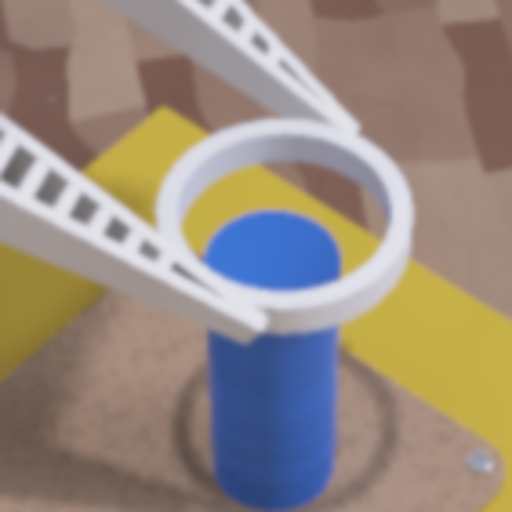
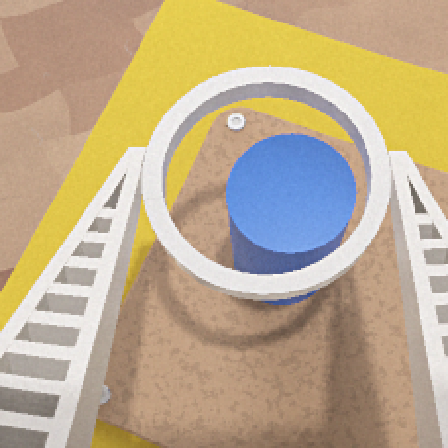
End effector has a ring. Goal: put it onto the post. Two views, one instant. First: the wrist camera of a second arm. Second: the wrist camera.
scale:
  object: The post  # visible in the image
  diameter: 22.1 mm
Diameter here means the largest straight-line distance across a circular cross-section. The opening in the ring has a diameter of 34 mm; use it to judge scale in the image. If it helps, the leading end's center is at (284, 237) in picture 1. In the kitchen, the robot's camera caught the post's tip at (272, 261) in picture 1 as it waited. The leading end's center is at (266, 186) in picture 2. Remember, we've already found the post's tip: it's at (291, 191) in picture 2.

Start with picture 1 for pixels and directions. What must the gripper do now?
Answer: It's lined up and straight, so guide it straight on.

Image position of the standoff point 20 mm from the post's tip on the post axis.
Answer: (271, 173)

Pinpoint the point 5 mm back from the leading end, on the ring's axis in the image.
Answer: (284, 216)

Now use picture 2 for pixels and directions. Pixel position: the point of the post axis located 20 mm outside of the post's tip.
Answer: (296, 152)

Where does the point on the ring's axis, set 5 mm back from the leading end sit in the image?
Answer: (266, 177)

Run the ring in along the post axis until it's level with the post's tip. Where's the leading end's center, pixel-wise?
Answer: (266, 188)

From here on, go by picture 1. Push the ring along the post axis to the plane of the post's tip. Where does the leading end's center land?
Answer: (284, 243)
